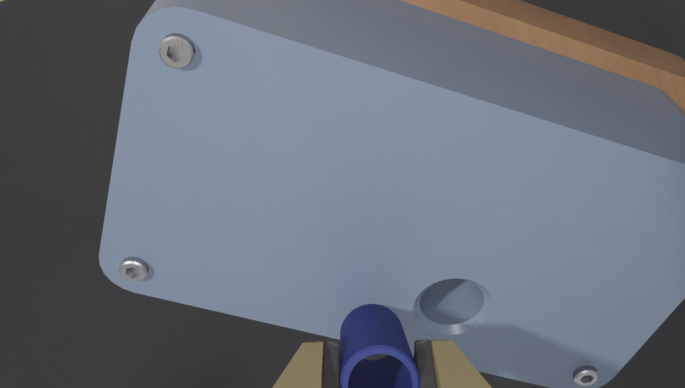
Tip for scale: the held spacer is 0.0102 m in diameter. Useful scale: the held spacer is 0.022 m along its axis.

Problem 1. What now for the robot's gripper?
Swing the held spacer's back end 5° left and 31° away from the camera, pivoting on its leading end. Move the held spacer 13 mm right and 1 mm toward the camera. Then push it straight in.
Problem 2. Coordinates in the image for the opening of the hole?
(452, 307)
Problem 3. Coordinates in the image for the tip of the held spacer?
(371, 335)
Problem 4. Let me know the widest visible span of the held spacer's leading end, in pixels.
64 px
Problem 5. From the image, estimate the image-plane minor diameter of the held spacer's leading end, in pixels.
62 px
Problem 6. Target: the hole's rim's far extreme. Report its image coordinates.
(454, 329)
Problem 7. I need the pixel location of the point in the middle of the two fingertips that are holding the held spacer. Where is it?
(376, 351)
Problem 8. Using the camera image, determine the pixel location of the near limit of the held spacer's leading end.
(366, 304)
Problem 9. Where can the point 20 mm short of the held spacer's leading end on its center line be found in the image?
(379, 380)
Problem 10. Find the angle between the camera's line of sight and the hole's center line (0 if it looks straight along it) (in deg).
46°
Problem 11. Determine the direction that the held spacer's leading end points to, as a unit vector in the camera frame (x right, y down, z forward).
[0.00, -0.07, 1.00]
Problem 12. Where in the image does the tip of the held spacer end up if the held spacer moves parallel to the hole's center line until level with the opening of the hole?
(371, 322)
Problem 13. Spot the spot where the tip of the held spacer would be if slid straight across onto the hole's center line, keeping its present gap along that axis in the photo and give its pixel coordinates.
(455, 320)
